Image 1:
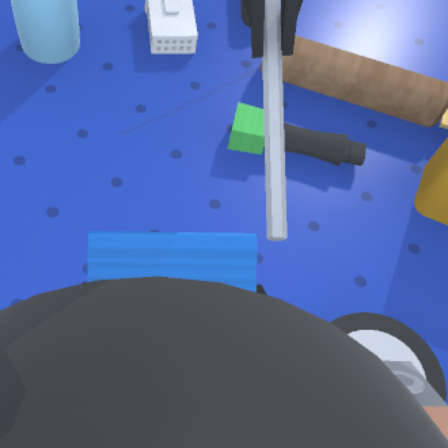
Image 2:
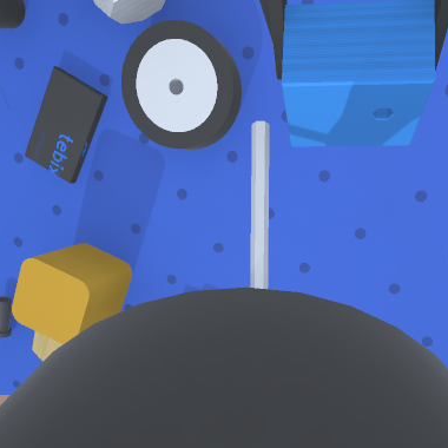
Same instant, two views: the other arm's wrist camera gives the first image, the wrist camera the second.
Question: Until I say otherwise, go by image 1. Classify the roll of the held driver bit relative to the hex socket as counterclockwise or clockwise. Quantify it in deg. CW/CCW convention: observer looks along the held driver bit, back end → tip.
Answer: clockwise, 8°
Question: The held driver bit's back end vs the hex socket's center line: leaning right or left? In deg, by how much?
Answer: left, 1°
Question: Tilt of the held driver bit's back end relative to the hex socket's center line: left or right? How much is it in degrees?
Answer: left, 1°
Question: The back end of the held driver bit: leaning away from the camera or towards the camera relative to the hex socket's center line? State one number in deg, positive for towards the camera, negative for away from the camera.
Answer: -8
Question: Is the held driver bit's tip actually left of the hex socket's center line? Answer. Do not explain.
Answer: no
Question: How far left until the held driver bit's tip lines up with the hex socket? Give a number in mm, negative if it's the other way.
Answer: 29
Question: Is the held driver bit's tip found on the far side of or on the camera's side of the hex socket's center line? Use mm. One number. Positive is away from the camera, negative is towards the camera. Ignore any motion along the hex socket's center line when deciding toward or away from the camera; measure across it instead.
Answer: 4
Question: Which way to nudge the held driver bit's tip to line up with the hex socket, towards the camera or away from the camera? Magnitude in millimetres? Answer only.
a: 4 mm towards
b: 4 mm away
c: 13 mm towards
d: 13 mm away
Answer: a
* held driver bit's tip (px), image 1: (277, 239)
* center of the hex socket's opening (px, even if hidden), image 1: (140, 237)
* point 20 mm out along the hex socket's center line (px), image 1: (142, 141)
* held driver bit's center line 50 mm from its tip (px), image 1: (271, 21)
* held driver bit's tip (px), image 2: (260, 123)
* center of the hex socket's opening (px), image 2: (383, 114)
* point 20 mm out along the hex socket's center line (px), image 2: (382, 197)
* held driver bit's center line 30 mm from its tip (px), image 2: (259, 247)
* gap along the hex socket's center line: 0 mm
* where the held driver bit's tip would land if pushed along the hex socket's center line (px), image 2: (260, 122)
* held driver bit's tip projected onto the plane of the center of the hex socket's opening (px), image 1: (277, 241)
